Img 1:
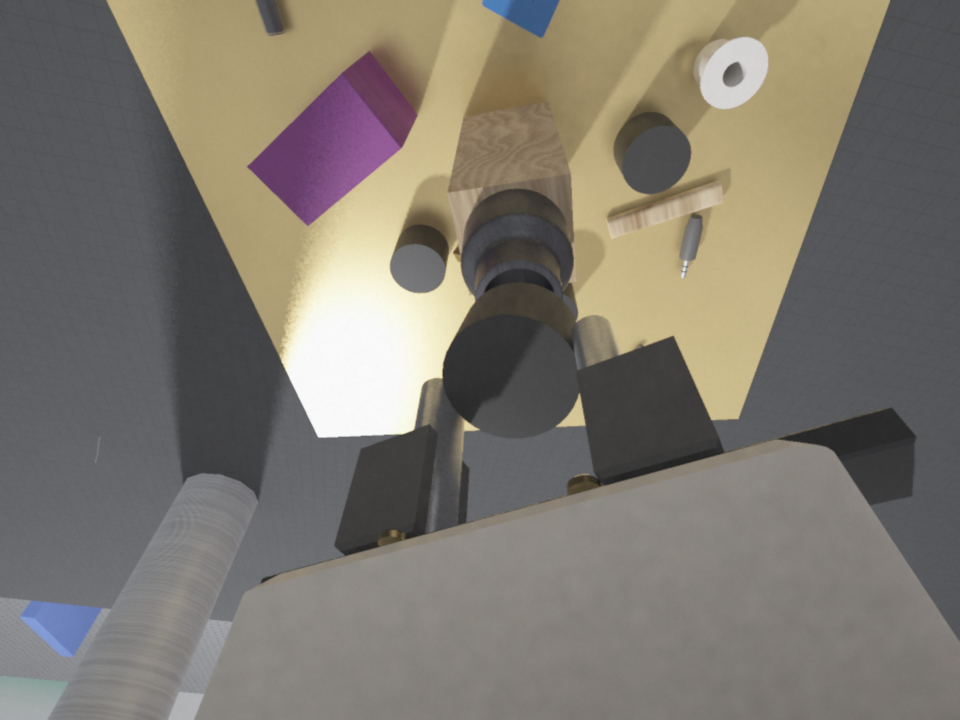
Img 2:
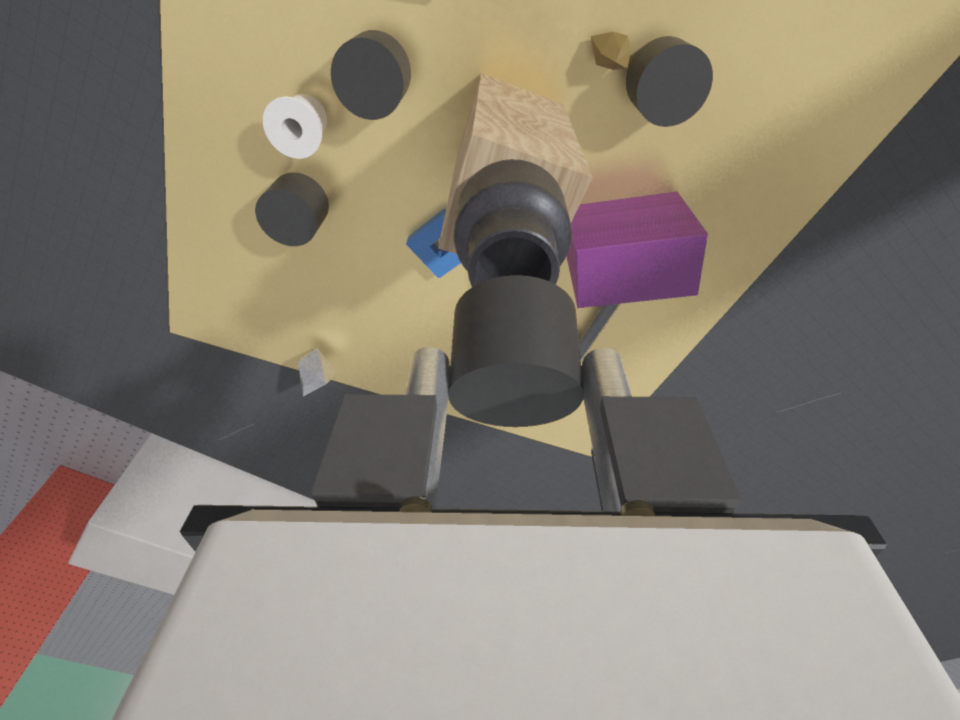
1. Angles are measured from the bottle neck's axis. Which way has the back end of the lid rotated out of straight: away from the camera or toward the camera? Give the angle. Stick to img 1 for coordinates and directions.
Toward the camera, 16°
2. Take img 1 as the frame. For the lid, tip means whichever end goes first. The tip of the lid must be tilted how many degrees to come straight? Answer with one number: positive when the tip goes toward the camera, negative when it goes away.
+16°
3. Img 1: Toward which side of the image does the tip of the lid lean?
Right
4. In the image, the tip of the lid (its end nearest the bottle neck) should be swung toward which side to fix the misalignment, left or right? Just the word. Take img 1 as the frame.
left
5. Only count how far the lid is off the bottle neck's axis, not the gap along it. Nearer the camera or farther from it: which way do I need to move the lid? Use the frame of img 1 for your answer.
Farther from it.
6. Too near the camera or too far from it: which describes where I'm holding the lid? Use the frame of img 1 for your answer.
Too near the camera.
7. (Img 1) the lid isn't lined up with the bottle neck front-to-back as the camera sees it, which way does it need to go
back, away from the camera
